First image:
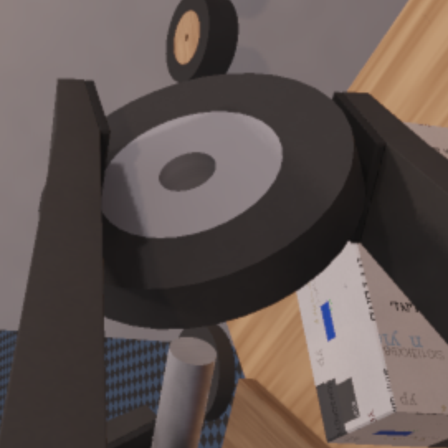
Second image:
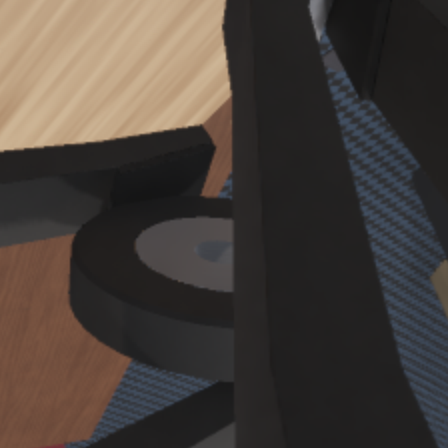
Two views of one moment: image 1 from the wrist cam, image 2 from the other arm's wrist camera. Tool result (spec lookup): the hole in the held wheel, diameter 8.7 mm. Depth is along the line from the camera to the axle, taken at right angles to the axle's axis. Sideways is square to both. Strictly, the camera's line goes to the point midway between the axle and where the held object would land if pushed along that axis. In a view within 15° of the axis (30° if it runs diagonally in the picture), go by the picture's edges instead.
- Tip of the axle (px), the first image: (192, 350)
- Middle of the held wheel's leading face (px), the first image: (203, 215)
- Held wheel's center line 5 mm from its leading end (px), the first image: (194, 191)
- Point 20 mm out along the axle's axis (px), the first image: (212, 247)
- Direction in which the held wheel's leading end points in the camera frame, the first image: [0.40, 0.74, 0.54]
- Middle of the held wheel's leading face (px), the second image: (222, 252)
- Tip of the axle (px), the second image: (257, 126)
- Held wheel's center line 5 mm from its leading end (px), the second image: (220, 281)
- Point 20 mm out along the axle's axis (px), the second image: (227, 213)
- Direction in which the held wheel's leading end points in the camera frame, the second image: [0.05, -0.97, -0.25]
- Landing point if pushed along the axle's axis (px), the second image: (262, 140)
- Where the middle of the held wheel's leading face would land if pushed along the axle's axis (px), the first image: (178, 353)
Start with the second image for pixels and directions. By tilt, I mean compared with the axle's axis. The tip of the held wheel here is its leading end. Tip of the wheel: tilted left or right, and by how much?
Left by 13°
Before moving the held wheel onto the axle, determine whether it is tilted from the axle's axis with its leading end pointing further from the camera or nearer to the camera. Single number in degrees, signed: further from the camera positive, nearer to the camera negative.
+25
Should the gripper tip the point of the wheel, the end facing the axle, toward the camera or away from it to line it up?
Toward the camera
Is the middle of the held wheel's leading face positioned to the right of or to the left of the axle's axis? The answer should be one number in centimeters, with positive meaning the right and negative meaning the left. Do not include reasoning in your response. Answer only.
+0.1
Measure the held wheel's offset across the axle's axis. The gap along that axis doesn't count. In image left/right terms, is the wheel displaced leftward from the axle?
No
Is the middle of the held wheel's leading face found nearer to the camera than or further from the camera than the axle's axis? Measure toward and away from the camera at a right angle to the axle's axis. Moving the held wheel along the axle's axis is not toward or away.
Nearer
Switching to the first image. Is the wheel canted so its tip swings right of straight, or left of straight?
Right
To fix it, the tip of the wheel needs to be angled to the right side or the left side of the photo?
It needs to be angled to the left side.
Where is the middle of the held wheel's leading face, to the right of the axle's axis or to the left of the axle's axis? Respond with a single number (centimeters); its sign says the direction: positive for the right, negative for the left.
-0.2
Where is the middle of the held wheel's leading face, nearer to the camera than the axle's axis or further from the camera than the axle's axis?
Nearer
